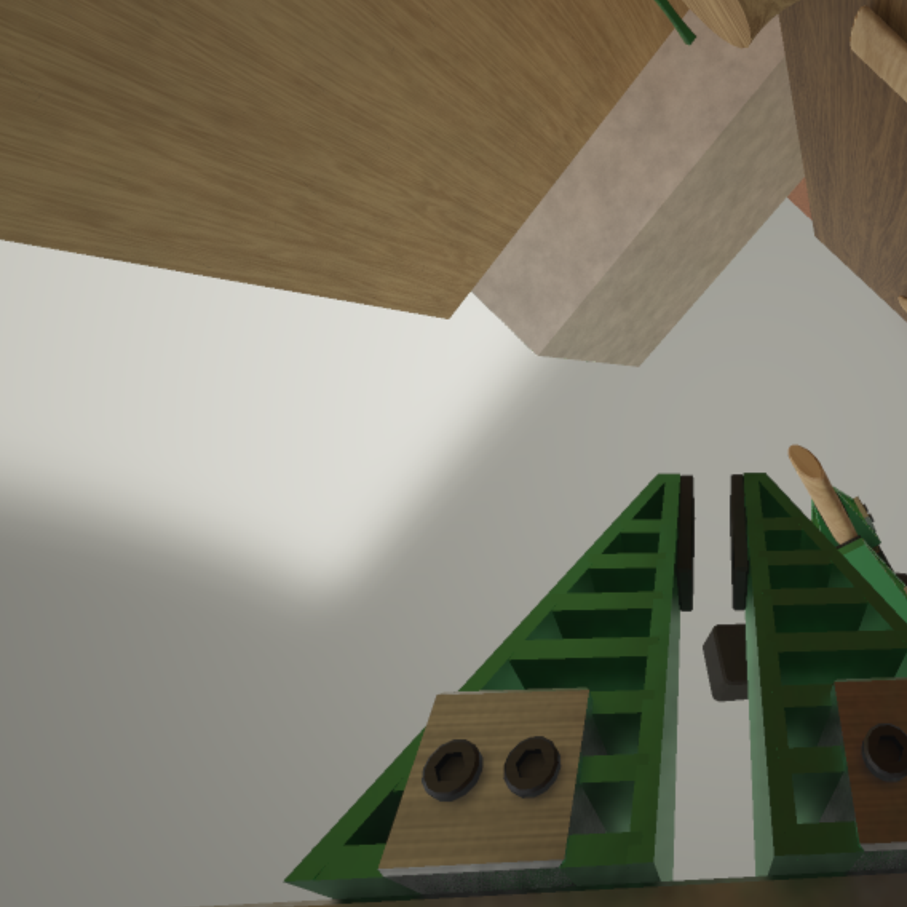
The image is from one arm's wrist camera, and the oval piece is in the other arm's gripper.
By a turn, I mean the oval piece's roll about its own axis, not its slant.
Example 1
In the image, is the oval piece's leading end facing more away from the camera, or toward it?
toward
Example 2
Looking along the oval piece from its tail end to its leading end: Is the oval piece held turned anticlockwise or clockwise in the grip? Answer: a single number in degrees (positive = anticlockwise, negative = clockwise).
-10.8
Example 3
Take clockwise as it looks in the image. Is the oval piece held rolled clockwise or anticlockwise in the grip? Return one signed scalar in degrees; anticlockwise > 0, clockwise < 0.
10.8
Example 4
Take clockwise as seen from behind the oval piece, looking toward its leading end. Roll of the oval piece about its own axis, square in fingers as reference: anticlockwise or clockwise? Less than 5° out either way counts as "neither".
clockwise
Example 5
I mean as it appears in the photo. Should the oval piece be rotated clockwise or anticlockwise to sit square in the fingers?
clockwise
